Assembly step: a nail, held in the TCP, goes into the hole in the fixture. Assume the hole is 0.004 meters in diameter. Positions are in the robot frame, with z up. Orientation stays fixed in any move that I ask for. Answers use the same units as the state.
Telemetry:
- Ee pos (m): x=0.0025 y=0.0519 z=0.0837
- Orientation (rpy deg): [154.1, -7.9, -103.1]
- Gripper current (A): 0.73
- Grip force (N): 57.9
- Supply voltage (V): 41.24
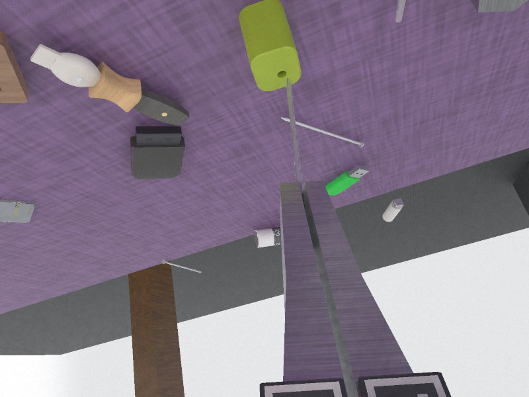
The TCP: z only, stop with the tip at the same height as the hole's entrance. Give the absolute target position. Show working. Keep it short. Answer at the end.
Now at x=0.0025 y=0.0519 z=0.0837
Move by x=0.0000 y=0.0000 z=-0.0010
x: 0.0025 + 0.0000 = 0.0025
y: 0.0519 + 0.0000 = 0.0519
z: 0.0837 - 0.0010 = 0.0827
=> x=0.0025 y=0.0519 z=0.0827
